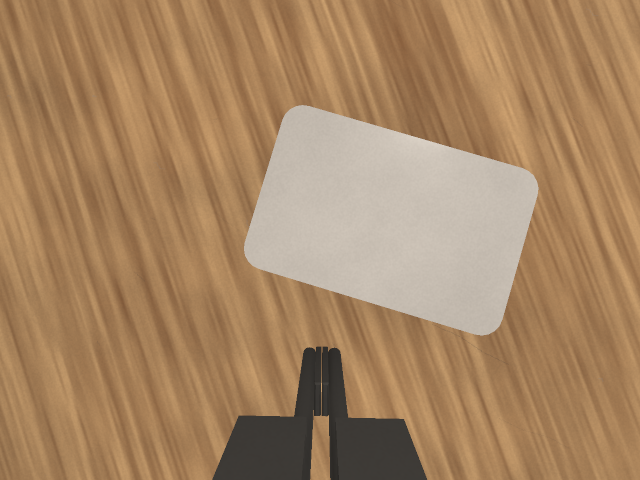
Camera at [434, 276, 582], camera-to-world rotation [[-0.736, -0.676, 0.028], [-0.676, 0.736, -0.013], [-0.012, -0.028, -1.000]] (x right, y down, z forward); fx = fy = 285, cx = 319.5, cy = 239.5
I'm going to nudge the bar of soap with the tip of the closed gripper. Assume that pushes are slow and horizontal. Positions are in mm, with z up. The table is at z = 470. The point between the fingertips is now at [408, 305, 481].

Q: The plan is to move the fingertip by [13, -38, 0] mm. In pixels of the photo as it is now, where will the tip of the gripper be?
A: [367, 253]

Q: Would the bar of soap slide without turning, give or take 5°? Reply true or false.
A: true
